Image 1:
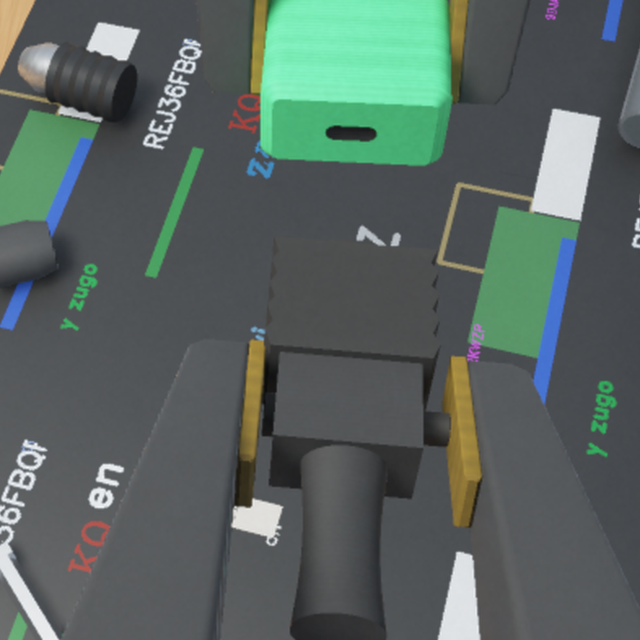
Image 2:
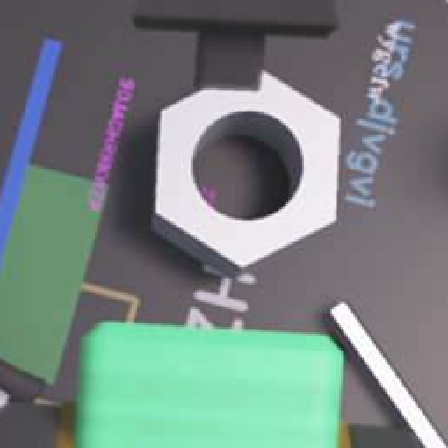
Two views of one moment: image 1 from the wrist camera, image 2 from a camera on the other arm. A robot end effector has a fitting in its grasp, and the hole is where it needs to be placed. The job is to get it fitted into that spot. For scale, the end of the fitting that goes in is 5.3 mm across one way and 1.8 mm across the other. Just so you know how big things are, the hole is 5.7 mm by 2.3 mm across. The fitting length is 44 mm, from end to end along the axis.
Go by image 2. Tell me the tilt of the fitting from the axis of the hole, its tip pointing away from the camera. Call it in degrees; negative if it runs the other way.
9
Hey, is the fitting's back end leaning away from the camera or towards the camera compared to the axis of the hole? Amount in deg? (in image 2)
Towards, 9°
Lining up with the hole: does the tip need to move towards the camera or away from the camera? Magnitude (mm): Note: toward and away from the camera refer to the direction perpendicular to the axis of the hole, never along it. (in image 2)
Away, 4 mm
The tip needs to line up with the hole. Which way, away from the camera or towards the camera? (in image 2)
Away
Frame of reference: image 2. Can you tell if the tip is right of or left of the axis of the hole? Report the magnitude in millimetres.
0 mm
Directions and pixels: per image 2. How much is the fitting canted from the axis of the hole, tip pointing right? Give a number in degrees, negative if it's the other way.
-1
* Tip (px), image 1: (351, 246)
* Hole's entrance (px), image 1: (351, 133)
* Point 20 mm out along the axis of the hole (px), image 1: (345, 278)
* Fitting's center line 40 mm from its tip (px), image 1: (339, 592)
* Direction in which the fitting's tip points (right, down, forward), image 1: [0.10, -0.74, 0.66]
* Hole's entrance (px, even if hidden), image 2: (211, 331)
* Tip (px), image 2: (227, 89)
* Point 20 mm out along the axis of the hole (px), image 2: (228, 86)
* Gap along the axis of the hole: 19 mm
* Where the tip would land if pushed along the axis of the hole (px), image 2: (210, 329)
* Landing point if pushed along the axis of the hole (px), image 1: (356, 108)
